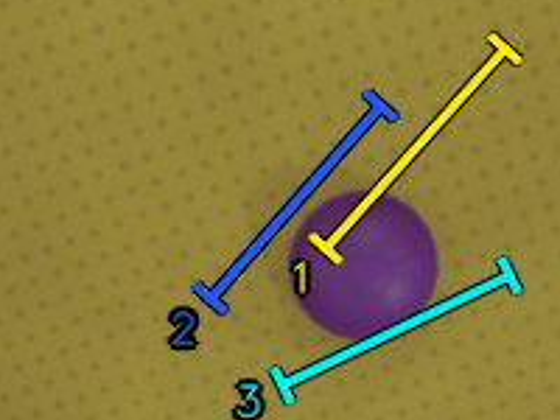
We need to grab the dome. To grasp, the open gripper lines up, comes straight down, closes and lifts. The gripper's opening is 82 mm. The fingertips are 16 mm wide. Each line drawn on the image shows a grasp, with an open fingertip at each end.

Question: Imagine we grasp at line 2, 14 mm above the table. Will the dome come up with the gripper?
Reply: No
